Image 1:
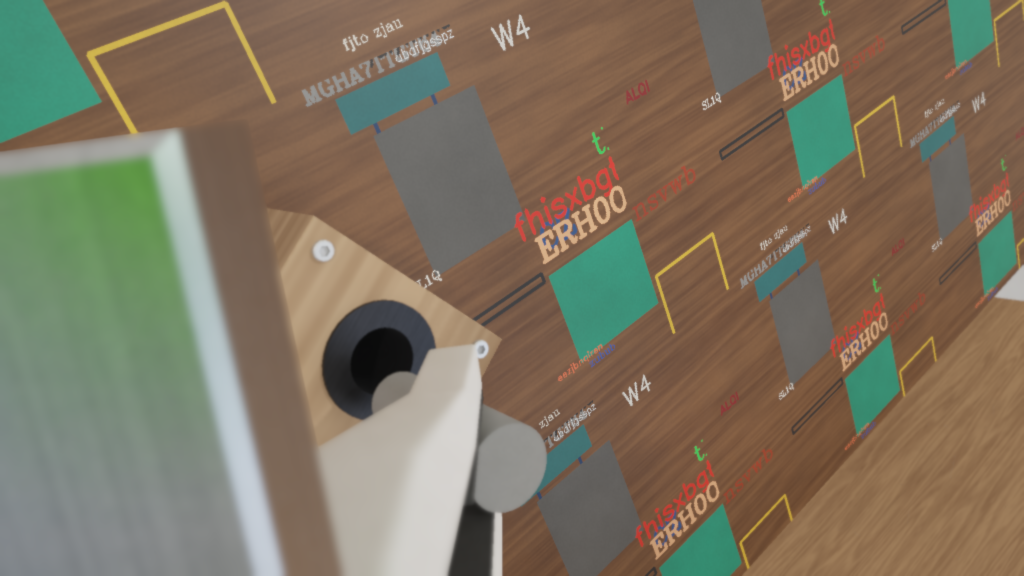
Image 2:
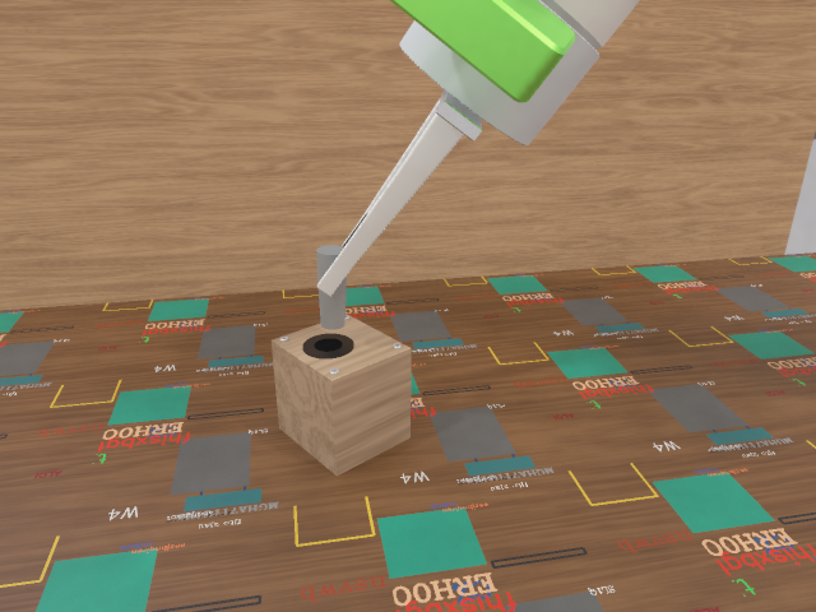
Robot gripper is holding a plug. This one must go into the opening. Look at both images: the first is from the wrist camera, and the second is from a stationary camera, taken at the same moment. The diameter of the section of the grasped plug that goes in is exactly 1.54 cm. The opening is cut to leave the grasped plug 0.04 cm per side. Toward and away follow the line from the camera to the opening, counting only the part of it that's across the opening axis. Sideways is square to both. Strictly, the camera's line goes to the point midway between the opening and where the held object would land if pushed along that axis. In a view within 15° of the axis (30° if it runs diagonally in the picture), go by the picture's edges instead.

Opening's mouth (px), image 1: (382, 361)
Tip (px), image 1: (399, 401)
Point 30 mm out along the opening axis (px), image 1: (448, 392)
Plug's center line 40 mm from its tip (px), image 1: (496, 460)
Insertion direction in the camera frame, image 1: [-0.58, -0.13, 0.80]
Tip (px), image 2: (332, 324)
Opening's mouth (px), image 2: (328, 344)
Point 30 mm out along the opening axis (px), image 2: (325, 295)
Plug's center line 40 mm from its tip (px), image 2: (331, 257)
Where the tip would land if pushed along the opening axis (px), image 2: (333, 339)
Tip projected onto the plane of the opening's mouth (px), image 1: (381, 390)
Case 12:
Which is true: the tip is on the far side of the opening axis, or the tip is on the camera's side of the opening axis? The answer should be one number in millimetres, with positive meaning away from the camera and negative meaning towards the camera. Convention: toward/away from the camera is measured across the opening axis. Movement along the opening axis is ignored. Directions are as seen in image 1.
3.3
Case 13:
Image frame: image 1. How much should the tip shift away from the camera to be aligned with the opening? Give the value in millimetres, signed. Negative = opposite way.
-3.3
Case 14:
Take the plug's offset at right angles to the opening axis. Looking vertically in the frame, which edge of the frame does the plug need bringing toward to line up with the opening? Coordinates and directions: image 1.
The top edge
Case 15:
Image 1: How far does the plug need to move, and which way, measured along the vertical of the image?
6.2 mm toward the top
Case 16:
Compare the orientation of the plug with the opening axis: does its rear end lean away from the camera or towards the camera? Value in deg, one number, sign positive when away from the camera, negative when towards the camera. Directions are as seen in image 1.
-1
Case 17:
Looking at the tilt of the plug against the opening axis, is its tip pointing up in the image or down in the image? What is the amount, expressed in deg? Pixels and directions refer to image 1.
Up, 1°
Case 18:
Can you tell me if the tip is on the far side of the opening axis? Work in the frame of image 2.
Yes
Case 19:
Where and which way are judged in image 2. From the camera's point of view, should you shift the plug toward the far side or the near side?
The near side
